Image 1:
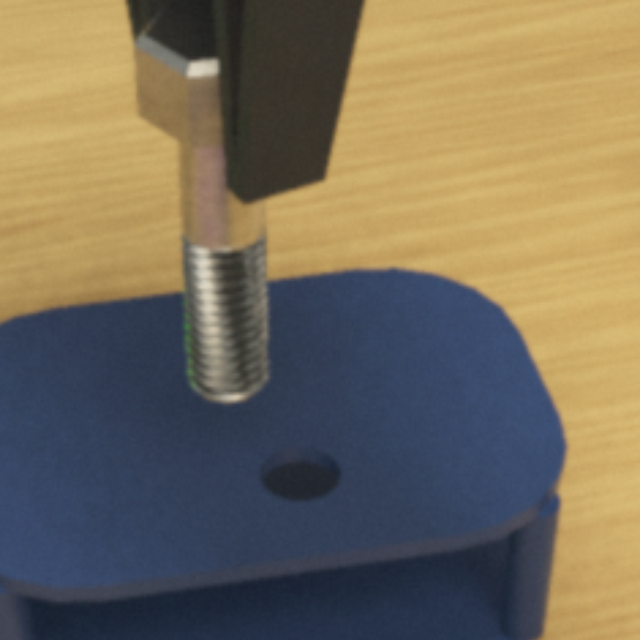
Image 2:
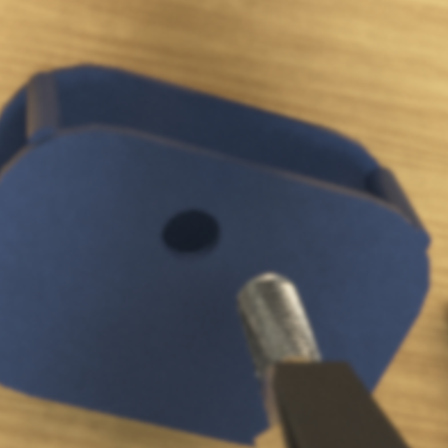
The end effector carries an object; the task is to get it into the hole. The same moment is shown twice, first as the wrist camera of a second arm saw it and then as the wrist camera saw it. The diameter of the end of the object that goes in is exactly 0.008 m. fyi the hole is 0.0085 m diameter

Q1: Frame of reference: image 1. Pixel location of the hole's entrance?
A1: (300, 473)
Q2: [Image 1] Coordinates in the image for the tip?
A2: (228, 378)
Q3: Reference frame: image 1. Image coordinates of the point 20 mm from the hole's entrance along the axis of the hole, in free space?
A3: (300, 320)
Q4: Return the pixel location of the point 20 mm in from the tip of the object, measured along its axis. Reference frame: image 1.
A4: (222, 204)
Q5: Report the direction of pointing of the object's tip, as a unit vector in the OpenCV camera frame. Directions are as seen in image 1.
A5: [0.04, 0.72, 0.69]
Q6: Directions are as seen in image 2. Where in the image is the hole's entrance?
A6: (190, 235)
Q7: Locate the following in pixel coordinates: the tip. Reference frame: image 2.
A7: (266, 298)
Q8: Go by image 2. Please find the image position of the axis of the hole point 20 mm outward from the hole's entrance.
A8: (211, 316)
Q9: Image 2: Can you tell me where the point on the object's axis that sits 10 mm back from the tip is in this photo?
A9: (281, 344)
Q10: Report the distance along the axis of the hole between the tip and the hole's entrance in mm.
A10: 15.8 mm
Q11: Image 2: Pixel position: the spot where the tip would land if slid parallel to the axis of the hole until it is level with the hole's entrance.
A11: (246, 235)
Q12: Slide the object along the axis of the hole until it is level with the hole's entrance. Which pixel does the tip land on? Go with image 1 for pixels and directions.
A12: (232, 497)
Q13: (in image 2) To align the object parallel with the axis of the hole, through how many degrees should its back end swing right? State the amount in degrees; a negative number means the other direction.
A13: +0.3
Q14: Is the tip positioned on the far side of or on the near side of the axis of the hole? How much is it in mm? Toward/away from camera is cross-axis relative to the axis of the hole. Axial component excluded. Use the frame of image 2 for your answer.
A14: 2.7 mm to the far side
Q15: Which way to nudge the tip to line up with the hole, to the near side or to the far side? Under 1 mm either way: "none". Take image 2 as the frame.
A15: near side
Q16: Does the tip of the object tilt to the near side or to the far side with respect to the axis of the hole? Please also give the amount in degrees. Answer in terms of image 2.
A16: 0.0 degrees
